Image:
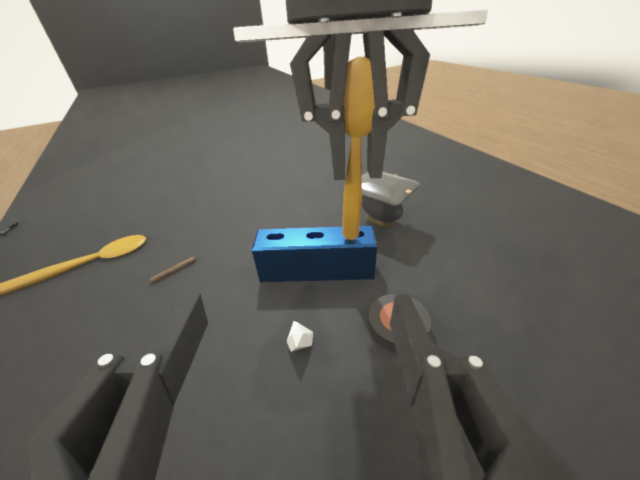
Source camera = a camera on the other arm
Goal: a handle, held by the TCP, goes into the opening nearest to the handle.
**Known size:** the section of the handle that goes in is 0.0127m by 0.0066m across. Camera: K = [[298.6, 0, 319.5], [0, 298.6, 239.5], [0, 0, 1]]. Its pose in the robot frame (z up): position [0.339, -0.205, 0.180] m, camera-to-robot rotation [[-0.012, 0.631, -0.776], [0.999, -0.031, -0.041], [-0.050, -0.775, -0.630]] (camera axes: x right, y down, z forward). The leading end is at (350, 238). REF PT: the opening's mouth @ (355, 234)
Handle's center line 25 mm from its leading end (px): (351, 210)
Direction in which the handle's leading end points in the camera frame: [0.02, 0.78, 0.63]
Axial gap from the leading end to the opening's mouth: 1.0 mm
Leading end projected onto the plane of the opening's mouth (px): (350, 239)

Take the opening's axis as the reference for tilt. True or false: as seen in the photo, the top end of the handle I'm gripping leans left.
False

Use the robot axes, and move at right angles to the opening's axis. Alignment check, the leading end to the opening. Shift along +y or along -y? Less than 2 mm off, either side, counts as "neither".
+y

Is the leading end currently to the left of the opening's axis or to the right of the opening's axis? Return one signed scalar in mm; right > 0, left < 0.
-3.7

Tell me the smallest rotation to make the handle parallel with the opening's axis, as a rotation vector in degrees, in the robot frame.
[2, 0, 0]

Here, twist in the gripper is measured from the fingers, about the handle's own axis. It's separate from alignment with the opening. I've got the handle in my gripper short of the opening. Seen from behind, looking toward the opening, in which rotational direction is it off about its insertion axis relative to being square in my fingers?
Clockwise

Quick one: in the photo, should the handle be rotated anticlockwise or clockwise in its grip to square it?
It should be rotated anticlockwise in its grip.

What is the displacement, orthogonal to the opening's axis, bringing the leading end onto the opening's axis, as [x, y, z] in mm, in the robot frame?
[-6.0, 4.2, 0.0]

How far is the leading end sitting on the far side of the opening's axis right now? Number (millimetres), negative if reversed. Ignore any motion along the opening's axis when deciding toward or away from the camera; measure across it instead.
-6.4

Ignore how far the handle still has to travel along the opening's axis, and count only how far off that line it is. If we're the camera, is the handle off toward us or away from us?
toward us

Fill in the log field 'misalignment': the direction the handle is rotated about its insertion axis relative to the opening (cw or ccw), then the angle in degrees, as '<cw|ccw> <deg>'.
cw 12.2

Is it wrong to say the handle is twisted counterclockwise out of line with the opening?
Yes
